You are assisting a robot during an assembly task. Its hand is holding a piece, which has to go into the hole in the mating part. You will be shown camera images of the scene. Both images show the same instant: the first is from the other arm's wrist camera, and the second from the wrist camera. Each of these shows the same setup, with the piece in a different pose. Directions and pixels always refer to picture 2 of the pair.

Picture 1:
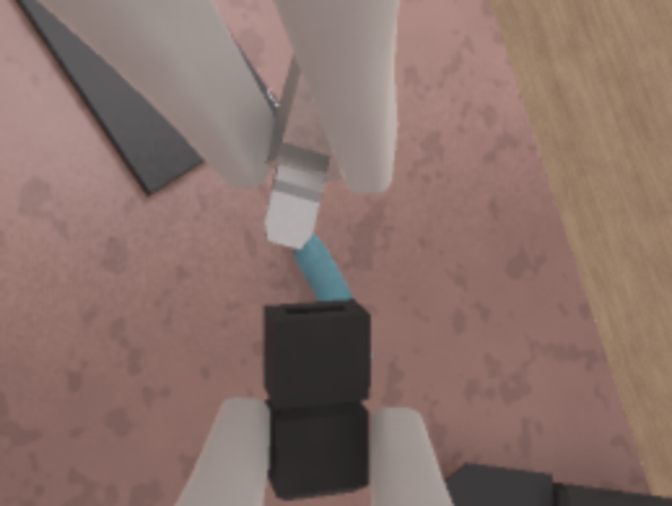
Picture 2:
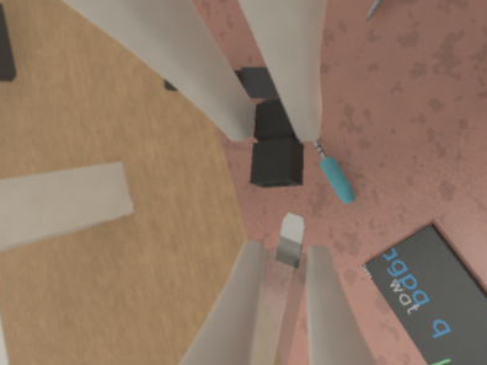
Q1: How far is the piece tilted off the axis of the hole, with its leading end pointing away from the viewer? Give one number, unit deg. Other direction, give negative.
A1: -20
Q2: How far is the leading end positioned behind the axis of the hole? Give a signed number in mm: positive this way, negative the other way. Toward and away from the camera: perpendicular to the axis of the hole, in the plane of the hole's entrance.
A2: 4.3
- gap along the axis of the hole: 6.9 mm

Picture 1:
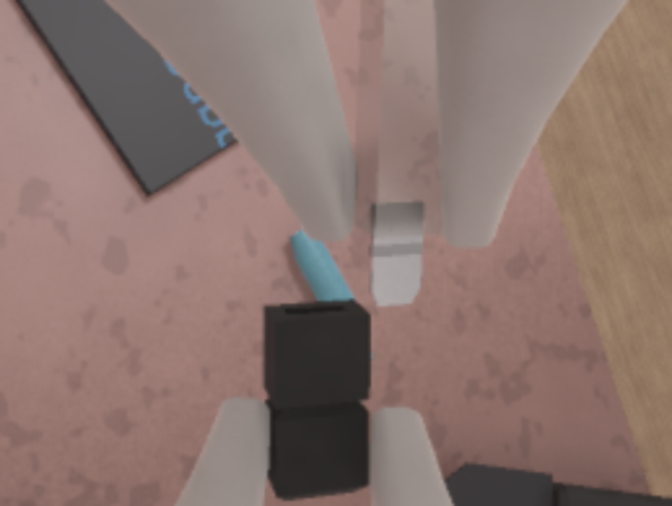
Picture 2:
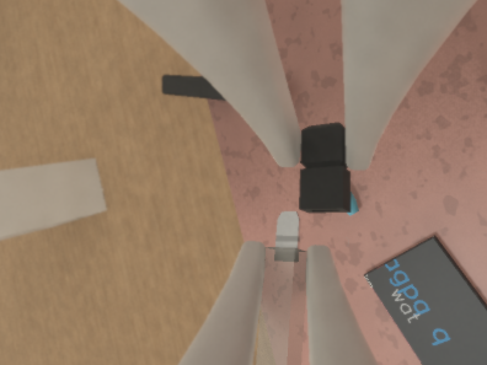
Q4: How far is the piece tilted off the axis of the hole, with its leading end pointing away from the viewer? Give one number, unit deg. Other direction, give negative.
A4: 3
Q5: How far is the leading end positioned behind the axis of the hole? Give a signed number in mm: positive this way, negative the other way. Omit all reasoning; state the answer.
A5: 3.5
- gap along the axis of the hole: 0.2 mm

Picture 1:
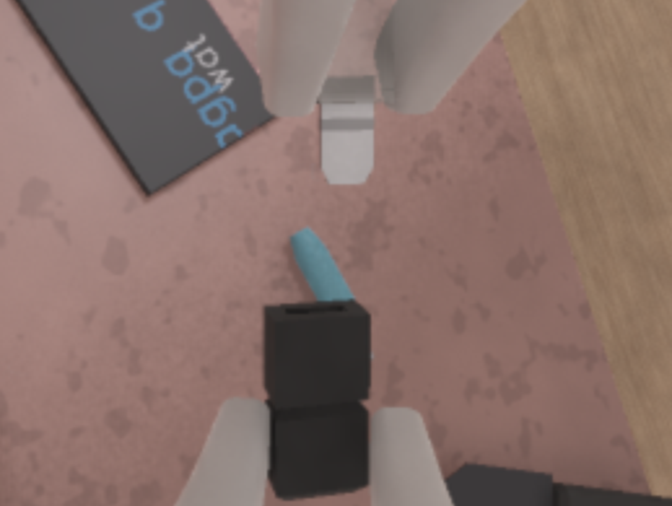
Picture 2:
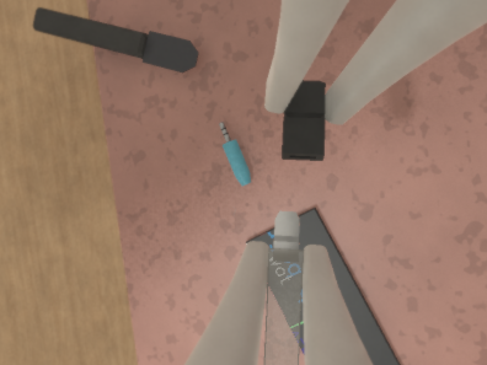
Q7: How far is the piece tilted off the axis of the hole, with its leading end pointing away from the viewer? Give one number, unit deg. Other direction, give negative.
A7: 0
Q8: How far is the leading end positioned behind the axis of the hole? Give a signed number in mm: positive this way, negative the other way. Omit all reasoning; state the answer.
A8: -0.8
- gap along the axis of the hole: 15.9 mm

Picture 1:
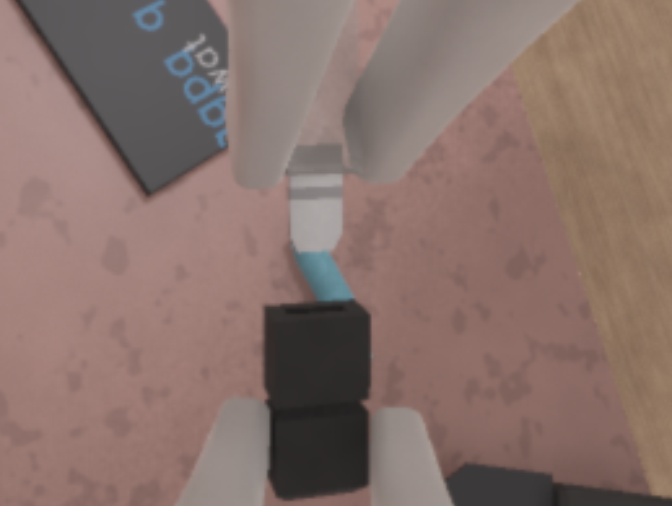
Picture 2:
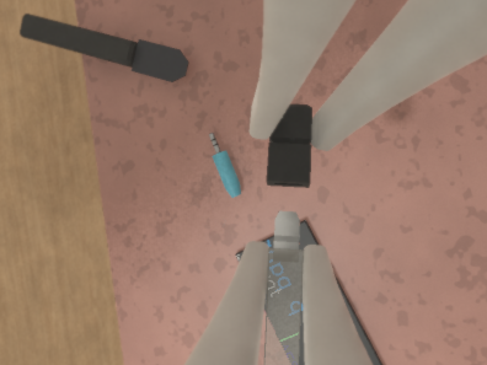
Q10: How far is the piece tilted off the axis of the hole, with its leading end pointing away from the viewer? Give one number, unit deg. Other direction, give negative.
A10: 0
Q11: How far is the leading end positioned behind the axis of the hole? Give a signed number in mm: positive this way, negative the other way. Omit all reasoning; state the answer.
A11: -0.4
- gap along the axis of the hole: 7.6 mm

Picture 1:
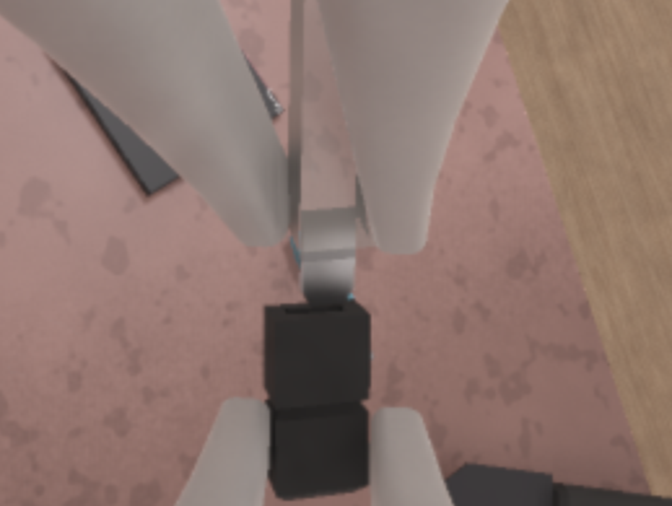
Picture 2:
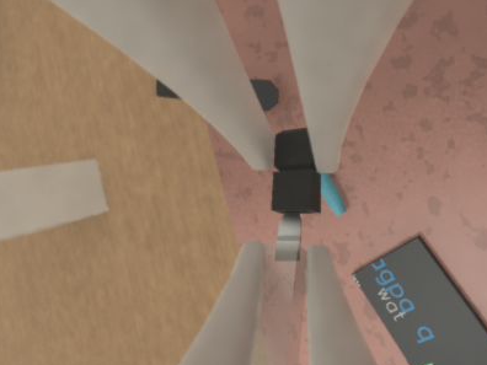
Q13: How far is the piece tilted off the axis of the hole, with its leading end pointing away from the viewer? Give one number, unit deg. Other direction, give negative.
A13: 15
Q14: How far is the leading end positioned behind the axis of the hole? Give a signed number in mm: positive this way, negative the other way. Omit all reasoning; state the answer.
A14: 1.9
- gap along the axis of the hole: 0.4 mm

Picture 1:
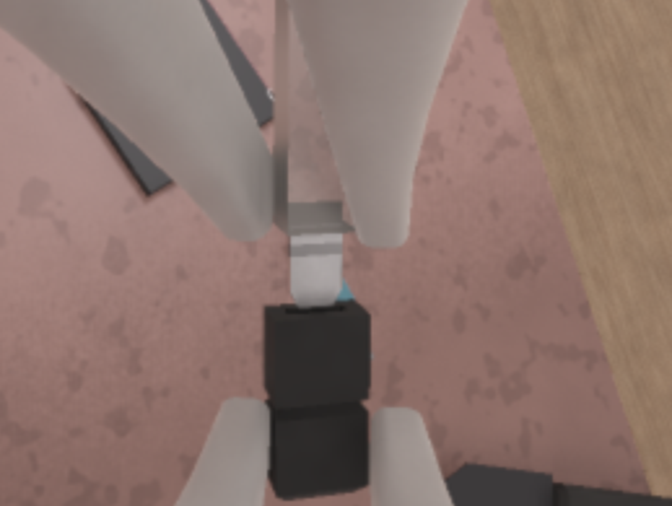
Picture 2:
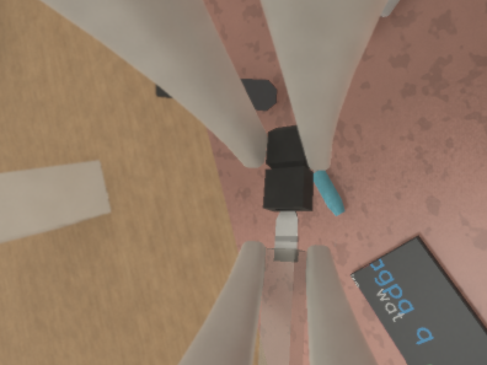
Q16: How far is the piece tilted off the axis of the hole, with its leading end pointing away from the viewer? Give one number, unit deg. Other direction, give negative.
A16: 0
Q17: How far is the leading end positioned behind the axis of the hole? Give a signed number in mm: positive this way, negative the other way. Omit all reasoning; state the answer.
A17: 0.0
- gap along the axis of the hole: 0.5 mm
